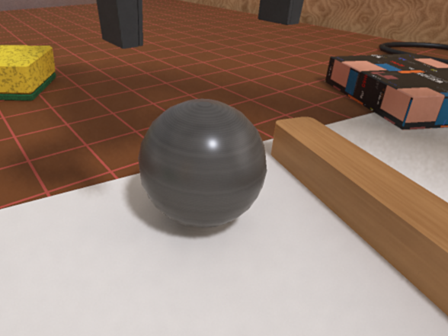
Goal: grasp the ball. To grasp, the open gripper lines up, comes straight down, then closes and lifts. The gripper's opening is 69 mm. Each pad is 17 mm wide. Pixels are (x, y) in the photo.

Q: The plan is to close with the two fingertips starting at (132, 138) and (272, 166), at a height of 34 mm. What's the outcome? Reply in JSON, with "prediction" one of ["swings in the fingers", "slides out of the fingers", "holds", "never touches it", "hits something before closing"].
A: {"prediction": "holds"}
